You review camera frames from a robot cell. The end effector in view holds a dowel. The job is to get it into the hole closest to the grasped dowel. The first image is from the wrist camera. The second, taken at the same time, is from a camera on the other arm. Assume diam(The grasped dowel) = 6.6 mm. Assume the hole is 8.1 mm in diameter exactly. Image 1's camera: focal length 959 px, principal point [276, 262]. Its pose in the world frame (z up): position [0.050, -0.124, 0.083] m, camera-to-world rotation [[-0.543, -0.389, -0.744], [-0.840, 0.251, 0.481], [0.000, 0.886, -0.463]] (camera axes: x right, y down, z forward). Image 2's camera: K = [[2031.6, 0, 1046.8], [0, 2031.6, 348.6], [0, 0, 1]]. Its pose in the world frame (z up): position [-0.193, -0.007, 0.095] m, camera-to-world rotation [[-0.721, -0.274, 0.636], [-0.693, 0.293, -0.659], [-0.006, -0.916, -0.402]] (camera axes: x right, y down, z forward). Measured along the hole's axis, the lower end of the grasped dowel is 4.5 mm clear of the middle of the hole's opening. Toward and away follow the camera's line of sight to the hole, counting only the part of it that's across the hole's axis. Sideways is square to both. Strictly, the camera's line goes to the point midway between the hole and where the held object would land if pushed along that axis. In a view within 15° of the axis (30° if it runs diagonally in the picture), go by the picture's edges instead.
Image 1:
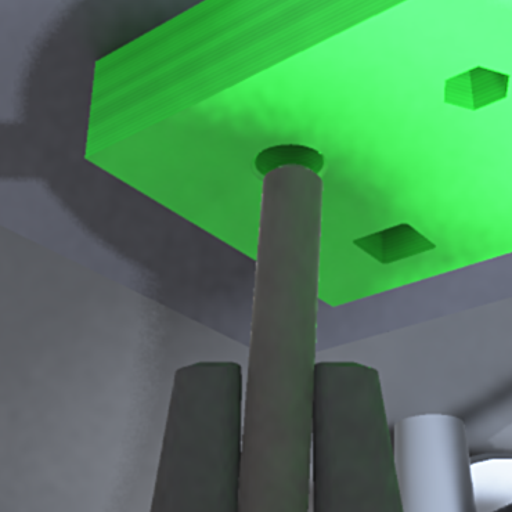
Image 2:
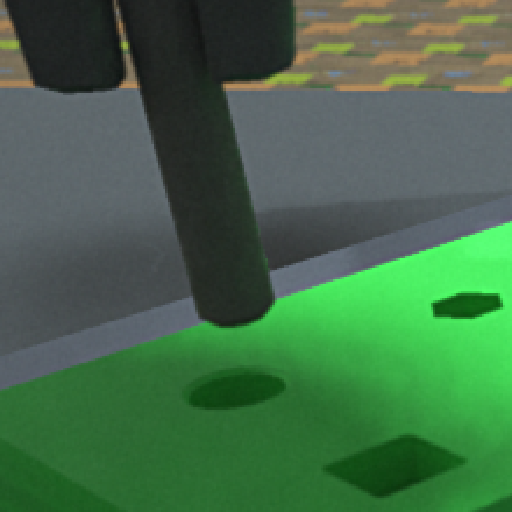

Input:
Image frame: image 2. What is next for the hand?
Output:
Tilt the dowel's tail end 3.4° right, pivoting on its leading end. Move the dowel 1.3 mm left and 4.9 mm towards the camera. Then guide it straight in.
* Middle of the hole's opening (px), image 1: [289, 166]
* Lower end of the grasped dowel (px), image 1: [293, 175]
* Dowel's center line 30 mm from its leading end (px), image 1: [276, 439]
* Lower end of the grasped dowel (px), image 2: [239, 317]
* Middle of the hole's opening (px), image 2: [236, 387]
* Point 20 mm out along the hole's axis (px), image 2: [196, 169]
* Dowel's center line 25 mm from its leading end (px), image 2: [171, 44]
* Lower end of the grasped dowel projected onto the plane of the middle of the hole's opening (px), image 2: [247, 364]
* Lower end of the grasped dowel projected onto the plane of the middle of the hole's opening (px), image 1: [293, 141]
